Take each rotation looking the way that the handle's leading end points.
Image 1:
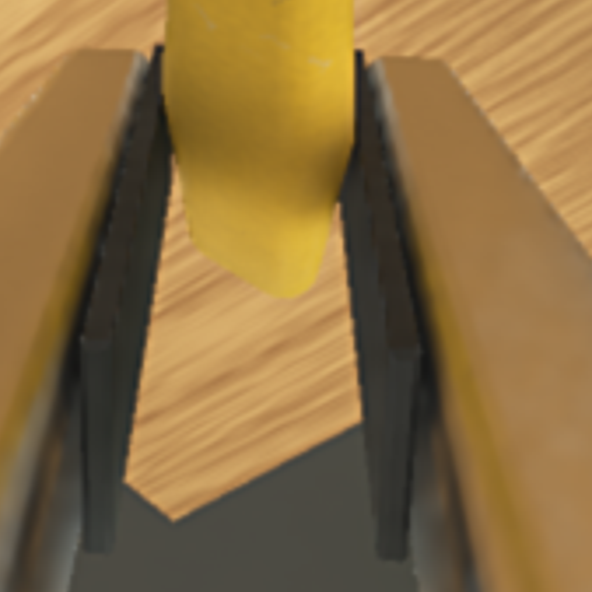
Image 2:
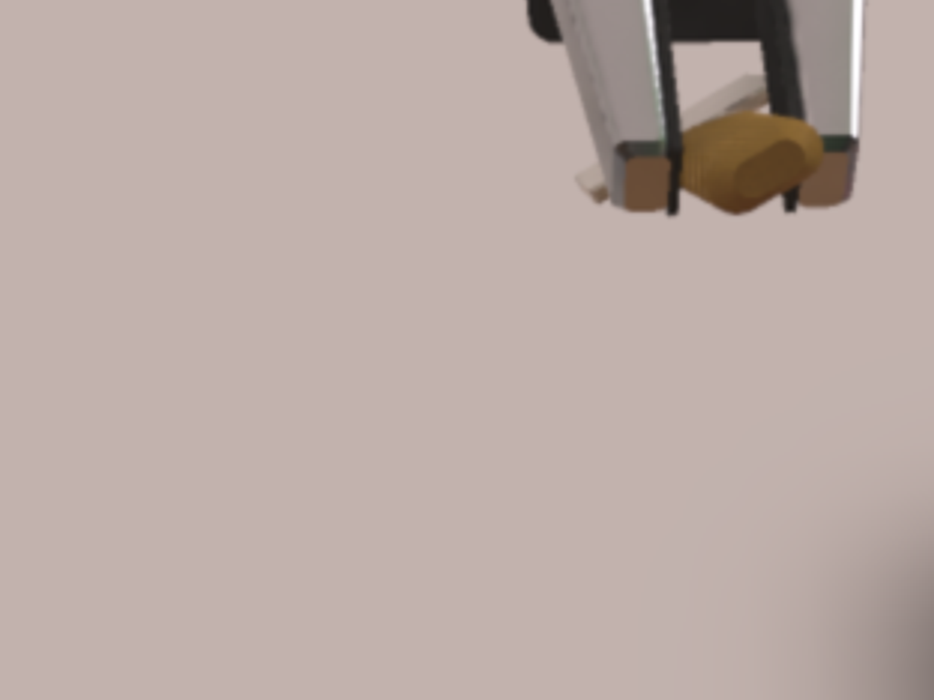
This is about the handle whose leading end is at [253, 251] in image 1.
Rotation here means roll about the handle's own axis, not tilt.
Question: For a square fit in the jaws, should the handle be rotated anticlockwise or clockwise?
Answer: anticlockwise
